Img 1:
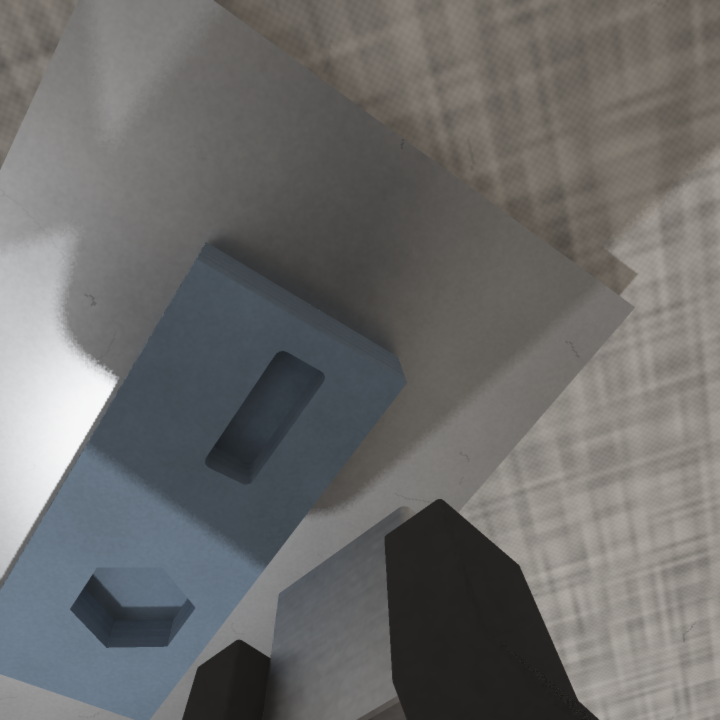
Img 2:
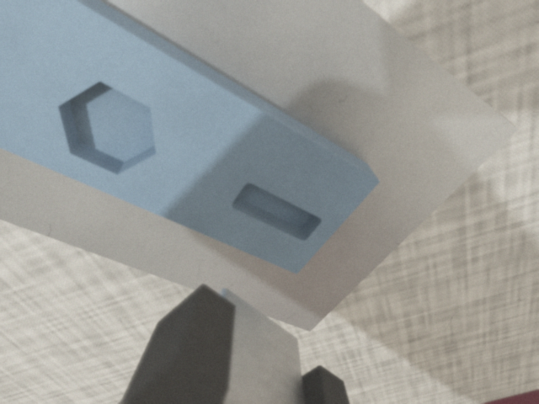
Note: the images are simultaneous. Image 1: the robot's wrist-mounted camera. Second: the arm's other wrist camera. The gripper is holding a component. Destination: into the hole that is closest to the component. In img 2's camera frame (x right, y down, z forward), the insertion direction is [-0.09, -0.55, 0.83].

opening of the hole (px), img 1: (263, 420)
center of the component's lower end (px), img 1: (358, 565)
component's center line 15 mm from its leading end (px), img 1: (358, 661)
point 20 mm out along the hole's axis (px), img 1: (256, 491)
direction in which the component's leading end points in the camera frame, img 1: [0.00, -0.48, 0.87]
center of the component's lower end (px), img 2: (251, 322)
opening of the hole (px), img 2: (277, 213)
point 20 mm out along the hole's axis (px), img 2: (288, 261)
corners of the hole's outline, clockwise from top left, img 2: (247, 181), (323, 219), (304, 241), (229, 206)
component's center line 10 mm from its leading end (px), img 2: (250, 357)
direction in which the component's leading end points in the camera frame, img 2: [0.00, -0.48, 0.87]
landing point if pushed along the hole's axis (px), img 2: (246, 253)
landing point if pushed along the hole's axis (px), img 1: (346, 464)
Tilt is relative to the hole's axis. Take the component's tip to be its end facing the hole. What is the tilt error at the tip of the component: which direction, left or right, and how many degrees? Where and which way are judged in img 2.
Right, 4°
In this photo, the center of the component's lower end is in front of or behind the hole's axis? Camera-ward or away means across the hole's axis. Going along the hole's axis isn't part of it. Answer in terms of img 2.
behind
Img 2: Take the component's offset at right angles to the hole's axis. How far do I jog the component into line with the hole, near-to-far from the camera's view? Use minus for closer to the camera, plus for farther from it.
-13 mm
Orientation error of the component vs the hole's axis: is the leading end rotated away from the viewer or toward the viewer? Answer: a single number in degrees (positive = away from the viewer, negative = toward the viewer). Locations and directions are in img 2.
5
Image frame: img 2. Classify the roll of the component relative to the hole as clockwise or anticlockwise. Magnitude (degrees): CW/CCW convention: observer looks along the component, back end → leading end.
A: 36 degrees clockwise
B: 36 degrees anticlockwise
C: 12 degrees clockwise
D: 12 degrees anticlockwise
C
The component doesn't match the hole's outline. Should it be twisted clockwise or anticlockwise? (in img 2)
anticlockwise
